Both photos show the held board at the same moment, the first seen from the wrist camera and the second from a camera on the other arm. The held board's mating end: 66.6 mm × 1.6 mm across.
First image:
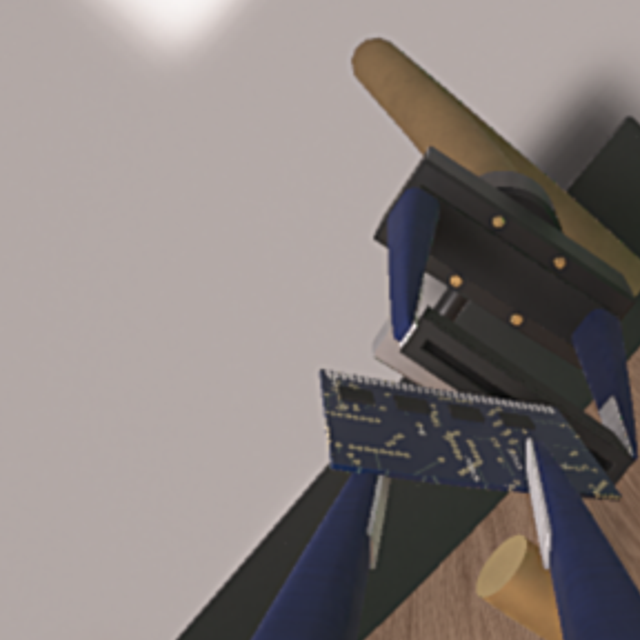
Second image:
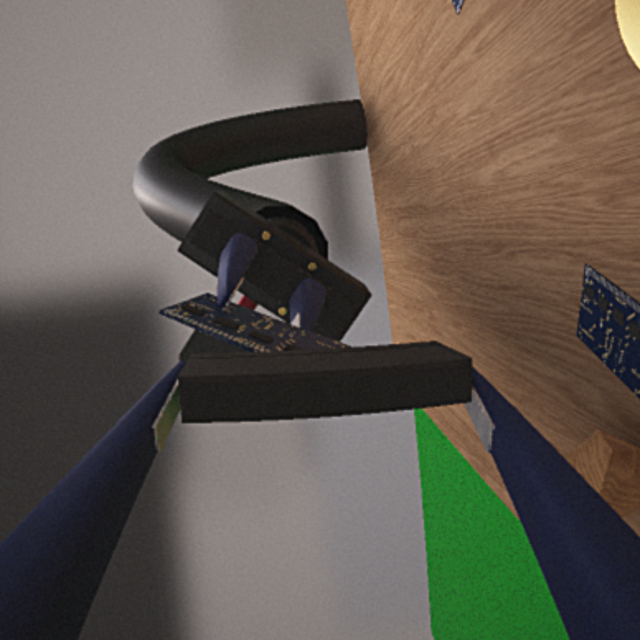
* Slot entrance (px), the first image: [520, 409]
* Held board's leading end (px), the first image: [443, 392]
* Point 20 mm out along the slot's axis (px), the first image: [527, 428]
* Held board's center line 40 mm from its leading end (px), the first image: [482, 474]
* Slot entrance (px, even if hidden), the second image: [317, 368]
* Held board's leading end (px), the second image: [241, 346]
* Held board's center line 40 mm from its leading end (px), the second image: [274, 323]
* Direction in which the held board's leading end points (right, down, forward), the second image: [-0.19, 0.03, -0.98]
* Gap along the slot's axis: 18.5 mm
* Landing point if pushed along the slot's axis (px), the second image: [240, 356]
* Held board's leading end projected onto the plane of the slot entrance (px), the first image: [444, 377]
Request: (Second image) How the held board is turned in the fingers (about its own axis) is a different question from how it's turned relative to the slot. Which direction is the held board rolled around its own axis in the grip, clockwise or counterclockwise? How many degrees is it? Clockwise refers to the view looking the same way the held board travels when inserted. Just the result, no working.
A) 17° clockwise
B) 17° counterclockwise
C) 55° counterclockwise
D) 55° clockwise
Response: A
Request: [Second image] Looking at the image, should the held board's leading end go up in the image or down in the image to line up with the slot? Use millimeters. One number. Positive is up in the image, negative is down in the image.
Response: -4.0
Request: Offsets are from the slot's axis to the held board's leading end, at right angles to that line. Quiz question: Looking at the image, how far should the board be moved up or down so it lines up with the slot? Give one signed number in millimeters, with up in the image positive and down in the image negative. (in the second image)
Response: -4.0 mm
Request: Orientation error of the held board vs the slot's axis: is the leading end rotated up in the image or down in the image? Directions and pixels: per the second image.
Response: Down
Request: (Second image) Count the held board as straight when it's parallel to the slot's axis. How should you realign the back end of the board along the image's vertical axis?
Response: Tilt it down
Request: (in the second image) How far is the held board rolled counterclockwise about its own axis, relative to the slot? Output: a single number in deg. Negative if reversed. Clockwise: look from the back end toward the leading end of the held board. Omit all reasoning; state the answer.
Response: 20
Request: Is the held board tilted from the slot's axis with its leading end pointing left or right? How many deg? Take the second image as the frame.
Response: Left, 18°
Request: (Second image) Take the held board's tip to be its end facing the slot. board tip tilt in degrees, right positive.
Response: -18
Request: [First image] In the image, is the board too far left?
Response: Yes
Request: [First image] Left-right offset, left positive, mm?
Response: 22.2 mm
